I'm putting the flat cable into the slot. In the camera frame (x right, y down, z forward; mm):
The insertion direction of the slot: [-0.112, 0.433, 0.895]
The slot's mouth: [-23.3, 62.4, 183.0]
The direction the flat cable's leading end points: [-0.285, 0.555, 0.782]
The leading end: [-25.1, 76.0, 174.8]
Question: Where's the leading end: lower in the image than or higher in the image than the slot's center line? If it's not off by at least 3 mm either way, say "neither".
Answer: Lower
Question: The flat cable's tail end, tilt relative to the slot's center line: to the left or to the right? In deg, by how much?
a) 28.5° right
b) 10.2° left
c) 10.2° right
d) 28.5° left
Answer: c
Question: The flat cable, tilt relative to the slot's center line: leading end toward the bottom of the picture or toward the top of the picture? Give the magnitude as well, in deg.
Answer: 9.1° down
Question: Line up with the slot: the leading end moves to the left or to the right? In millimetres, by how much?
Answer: 2 mm right
